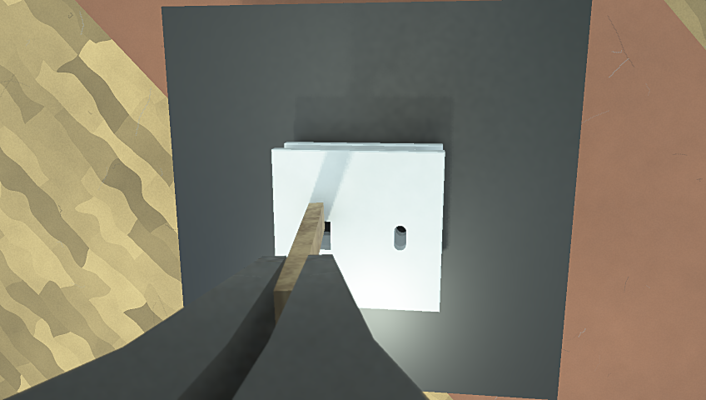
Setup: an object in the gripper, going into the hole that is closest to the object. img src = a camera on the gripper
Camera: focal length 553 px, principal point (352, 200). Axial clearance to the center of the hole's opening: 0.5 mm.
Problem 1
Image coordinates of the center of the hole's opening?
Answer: (321, 235)
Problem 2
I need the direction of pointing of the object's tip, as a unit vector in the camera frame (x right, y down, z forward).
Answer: [0.00, -0.19, 0.98]
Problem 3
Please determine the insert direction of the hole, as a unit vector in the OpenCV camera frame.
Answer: [0.12, -0.22, 0.97]
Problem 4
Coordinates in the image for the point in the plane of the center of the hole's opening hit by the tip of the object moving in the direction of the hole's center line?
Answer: (317, 215)
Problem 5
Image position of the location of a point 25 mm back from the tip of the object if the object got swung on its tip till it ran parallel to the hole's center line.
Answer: (298, 239)
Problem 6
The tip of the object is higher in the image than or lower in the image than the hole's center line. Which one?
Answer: higher
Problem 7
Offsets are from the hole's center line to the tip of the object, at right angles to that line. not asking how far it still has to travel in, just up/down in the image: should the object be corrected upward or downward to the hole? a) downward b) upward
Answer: a
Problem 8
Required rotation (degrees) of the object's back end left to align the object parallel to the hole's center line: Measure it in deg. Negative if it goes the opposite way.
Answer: 7
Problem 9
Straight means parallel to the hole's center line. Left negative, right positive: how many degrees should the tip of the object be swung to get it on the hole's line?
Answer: 7°
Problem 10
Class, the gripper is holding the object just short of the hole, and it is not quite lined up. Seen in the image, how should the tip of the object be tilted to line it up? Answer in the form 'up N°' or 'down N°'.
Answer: up 2°
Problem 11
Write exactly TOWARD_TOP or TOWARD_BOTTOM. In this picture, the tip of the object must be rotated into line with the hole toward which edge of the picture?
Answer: TOWARD_TOP
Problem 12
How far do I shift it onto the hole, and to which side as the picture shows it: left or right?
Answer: 1.3 mm to the right
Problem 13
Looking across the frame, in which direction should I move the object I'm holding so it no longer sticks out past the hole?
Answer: To the right.
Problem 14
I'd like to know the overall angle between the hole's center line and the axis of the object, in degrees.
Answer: 7
